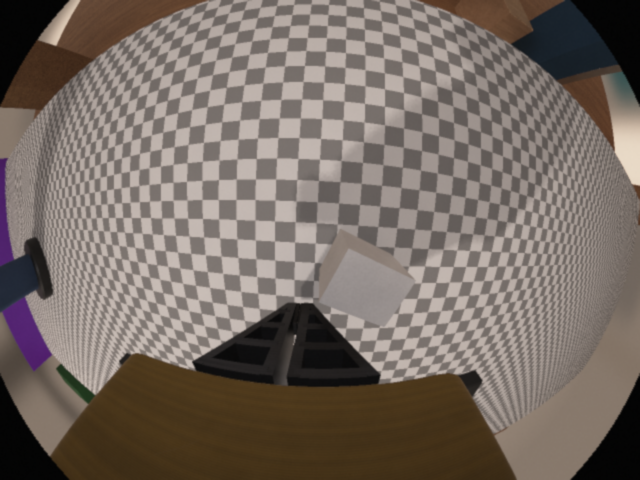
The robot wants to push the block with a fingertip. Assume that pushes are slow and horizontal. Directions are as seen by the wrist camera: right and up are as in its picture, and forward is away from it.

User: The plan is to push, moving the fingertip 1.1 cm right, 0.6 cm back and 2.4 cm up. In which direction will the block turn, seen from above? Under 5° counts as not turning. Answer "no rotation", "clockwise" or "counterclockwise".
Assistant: clockwise

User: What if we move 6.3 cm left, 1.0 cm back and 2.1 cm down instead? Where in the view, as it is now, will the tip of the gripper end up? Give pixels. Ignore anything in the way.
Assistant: [187, 341]

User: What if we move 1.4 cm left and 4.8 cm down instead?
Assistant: [279, 383]

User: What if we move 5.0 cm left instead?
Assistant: [210, 302]

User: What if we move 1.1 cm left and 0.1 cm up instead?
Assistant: [278, 306]
